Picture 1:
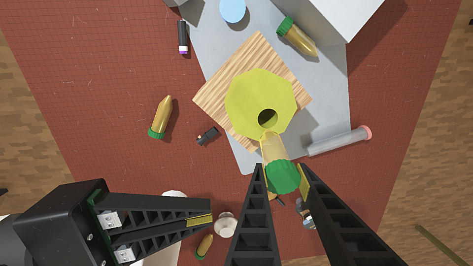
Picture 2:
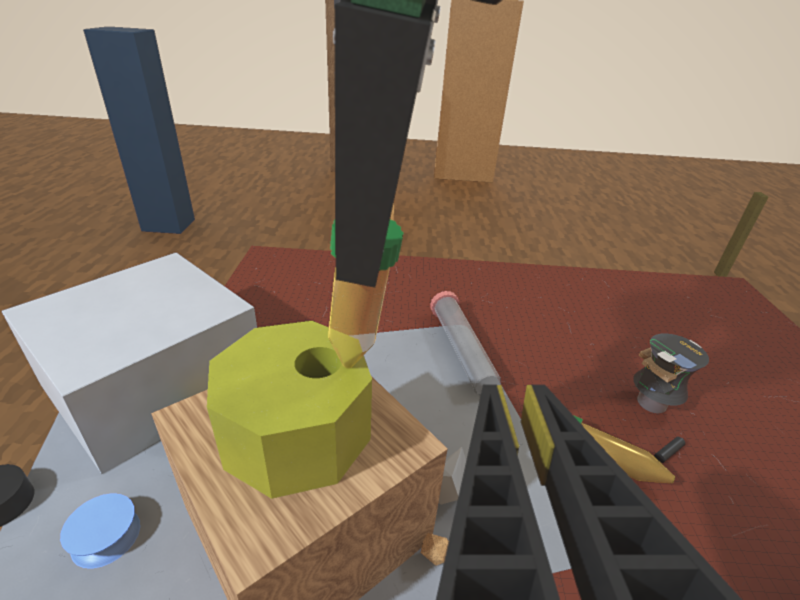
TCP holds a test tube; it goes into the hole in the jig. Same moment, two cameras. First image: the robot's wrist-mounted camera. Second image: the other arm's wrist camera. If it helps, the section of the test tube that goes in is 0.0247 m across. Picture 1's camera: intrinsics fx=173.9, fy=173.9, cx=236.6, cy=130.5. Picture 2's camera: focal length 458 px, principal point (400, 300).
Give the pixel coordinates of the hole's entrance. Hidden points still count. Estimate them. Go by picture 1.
(267, 118)
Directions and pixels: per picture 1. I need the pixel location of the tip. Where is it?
(267, 131)
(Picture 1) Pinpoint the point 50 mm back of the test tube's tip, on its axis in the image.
(274, 155)
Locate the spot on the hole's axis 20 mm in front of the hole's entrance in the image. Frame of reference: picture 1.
(272, 124)
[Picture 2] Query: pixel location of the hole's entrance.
(318, 362)
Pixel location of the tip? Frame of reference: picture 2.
(347, 364)
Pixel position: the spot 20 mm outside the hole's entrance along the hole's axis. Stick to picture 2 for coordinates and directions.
(316, 333)
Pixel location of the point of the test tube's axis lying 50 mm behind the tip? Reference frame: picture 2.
(358, 295)
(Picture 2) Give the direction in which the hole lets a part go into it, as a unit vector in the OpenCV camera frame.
[-0.05, 0.83, 0.56]
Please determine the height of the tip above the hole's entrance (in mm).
0.6 mm
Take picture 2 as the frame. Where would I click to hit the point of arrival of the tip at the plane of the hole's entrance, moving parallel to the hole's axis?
(347, 364)
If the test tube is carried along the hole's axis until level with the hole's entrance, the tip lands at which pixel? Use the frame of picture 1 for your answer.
(267, 131)
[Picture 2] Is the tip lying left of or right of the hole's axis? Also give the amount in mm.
right, 16.2 mm
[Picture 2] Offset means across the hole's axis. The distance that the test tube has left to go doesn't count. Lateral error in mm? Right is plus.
16.2 mm
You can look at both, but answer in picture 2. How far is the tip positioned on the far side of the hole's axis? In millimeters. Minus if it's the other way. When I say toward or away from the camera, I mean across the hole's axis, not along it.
-3.8
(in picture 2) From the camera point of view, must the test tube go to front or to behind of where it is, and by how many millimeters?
To behind, 3.8 mm
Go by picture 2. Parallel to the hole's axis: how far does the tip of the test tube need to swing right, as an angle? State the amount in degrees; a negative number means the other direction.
6
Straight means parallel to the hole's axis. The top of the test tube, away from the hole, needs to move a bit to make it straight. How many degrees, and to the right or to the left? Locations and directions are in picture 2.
6° to the left
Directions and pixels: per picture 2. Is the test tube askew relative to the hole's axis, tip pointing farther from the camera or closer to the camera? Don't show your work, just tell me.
farther
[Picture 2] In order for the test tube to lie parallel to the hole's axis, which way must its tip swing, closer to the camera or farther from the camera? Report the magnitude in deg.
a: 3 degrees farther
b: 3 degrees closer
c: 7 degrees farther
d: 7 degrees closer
d
